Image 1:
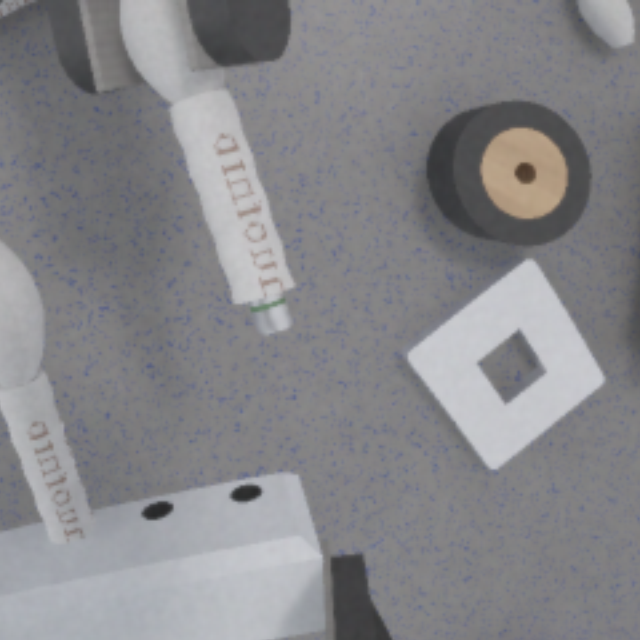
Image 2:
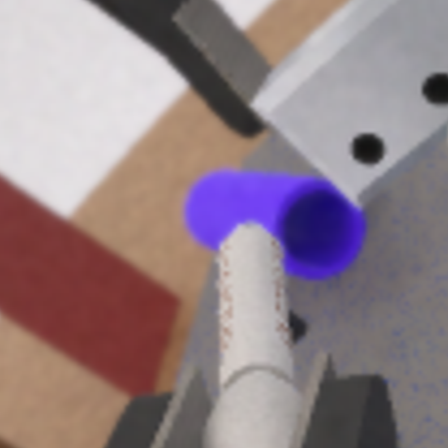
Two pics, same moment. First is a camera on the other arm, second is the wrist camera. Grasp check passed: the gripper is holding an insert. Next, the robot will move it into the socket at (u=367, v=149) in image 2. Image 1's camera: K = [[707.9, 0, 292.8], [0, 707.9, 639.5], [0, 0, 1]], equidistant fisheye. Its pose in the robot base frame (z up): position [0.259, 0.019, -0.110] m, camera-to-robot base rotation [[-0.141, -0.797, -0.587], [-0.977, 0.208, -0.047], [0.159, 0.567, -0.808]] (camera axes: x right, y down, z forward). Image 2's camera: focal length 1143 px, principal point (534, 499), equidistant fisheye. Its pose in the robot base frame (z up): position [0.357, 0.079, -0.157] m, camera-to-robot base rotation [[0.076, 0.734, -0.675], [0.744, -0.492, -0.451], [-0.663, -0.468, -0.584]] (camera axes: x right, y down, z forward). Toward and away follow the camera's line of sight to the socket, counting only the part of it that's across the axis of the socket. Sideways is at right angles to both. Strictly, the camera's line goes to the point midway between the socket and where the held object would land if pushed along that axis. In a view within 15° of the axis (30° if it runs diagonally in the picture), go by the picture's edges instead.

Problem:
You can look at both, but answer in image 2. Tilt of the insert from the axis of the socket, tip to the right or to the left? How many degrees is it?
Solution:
Left, 14.1 degrees
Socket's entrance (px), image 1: (246, 493)
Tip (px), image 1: (275, 330)
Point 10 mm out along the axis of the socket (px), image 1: (235, 435)
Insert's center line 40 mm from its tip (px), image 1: (174, 33)
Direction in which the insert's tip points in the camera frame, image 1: [0.29, 0.80, 0.53]
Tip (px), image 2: (249, 235)
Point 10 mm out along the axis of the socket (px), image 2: (357, 179)
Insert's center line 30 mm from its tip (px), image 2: (258, 388)
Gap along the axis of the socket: 27.6 mm
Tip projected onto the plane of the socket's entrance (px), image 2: (294, 144)
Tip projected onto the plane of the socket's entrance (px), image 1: (300, 511)
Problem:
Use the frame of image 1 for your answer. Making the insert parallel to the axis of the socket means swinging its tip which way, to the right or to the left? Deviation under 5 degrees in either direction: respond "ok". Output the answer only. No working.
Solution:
Left
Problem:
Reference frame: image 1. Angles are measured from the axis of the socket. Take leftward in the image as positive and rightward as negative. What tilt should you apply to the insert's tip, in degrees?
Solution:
8.9°
